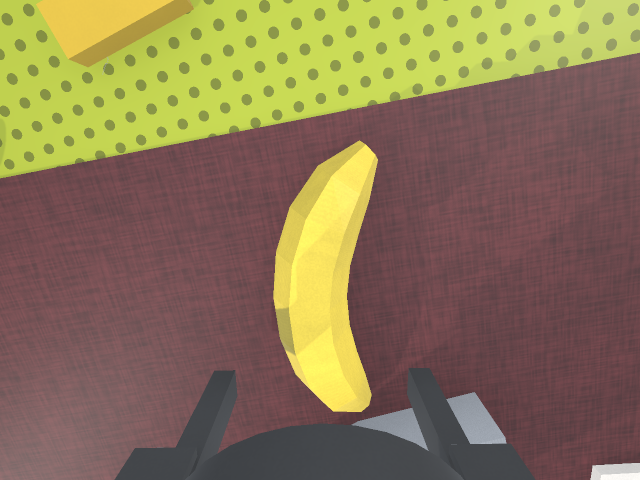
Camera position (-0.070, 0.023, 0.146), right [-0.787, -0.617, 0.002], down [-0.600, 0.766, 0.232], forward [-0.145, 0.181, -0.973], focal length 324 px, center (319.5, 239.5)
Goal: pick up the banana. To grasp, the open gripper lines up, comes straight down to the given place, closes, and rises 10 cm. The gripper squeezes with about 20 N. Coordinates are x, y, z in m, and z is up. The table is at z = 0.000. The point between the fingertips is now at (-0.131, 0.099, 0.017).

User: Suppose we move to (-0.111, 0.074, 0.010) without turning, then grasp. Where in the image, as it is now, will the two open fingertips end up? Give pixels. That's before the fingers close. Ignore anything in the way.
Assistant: (233, 310) and (405, 308)

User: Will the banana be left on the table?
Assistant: No
